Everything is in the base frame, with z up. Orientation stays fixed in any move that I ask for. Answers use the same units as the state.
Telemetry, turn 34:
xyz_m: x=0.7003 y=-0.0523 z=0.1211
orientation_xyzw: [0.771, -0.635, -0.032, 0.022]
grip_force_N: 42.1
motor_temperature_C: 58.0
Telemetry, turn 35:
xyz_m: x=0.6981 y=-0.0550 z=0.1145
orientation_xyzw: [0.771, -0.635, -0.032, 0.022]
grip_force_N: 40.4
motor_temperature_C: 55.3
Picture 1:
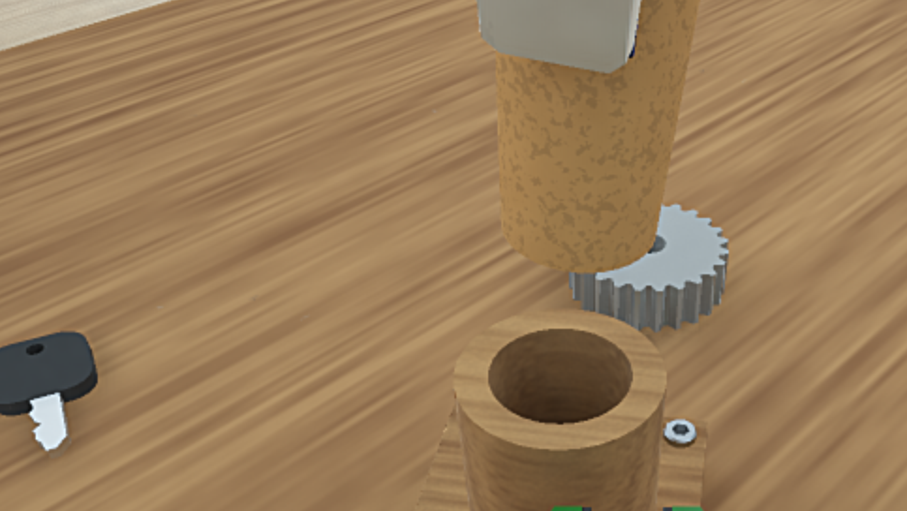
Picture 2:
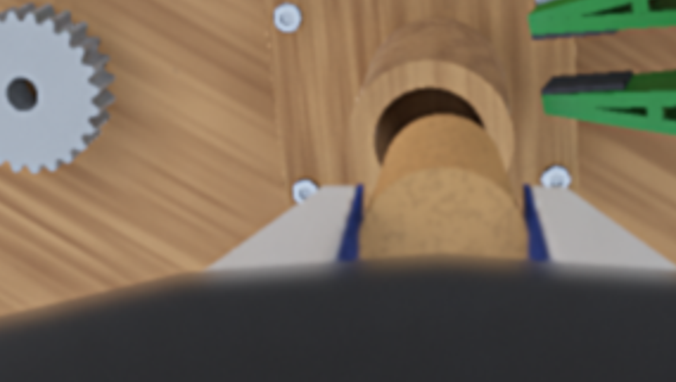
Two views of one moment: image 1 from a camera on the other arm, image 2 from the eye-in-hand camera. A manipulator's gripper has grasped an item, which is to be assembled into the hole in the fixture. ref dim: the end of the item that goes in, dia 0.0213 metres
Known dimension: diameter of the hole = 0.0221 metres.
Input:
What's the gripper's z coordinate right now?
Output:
0.1145

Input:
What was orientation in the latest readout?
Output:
[0.771, -0.635, -0.032, 0.022]

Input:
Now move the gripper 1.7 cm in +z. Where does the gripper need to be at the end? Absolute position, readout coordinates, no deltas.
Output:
x=0.6981 y=-0.0550 z=0.1315
